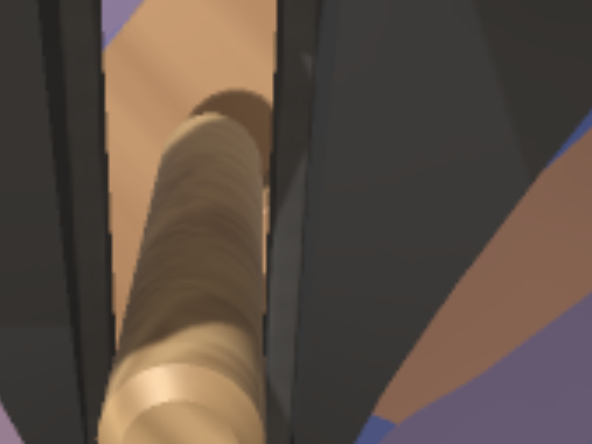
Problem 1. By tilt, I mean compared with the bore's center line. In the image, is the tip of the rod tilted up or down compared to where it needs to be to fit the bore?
up
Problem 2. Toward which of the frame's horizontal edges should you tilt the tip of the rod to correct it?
Toward the bottom edge
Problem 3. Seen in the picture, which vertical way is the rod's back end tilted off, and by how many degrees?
Down, 4°
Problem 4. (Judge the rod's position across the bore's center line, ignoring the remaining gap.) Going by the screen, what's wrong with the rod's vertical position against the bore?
It's high
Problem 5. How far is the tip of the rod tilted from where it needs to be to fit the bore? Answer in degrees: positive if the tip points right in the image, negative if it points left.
+2°
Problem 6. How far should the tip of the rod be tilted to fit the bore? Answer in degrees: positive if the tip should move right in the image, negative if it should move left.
-2°
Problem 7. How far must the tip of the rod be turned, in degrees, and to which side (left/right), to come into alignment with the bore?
2 degrees, left
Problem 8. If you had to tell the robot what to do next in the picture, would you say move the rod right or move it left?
I'd say move it right.
